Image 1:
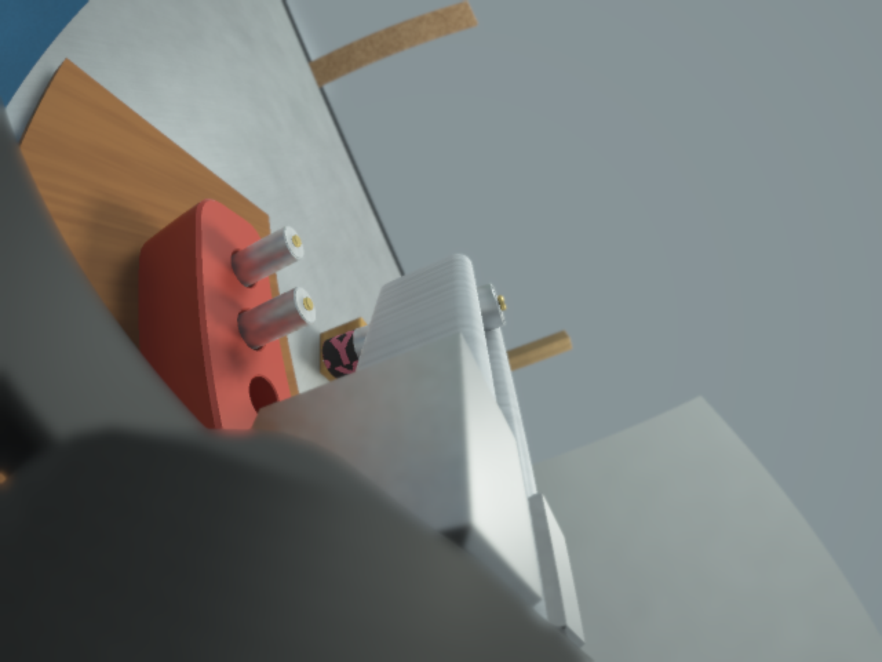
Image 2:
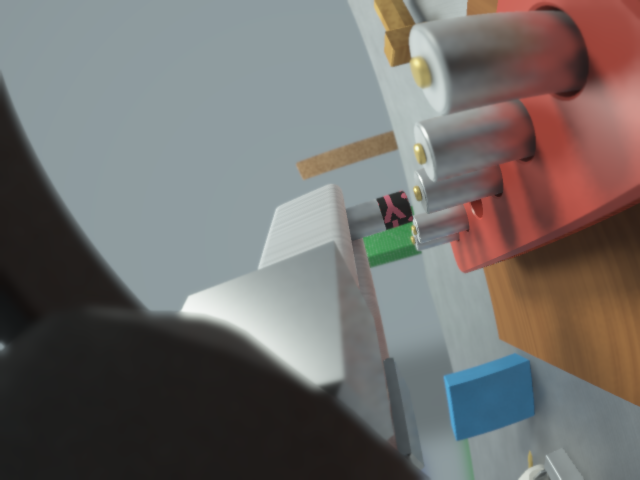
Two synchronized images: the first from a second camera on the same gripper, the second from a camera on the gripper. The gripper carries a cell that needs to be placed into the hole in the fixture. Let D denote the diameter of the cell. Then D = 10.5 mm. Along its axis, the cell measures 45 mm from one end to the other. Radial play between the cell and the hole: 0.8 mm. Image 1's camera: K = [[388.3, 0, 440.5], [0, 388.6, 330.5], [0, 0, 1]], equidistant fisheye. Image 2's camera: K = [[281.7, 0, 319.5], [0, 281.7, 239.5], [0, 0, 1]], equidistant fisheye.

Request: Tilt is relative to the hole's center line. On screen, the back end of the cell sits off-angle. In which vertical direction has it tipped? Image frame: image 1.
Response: Down

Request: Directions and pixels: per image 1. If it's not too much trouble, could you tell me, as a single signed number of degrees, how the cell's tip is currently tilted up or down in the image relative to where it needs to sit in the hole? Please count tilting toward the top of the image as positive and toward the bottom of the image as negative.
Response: +2°

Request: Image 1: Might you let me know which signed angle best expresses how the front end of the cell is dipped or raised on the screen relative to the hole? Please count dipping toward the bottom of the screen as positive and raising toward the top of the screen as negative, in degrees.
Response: -2°

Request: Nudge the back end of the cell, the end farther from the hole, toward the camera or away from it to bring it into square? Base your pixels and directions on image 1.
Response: Away from it

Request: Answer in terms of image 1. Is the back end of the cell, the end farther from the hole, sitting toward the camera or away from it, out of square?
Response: Toward the camera

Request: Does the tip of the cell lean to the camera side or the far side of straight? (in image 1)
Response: It leans to the far side, by 3°.

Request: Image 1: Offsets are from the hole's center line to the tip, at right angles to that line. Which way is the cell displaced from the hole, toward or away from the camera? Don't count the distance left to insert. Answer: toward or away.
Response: away

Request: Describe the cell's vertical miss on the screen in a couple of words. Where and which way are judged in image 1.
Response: Too far up
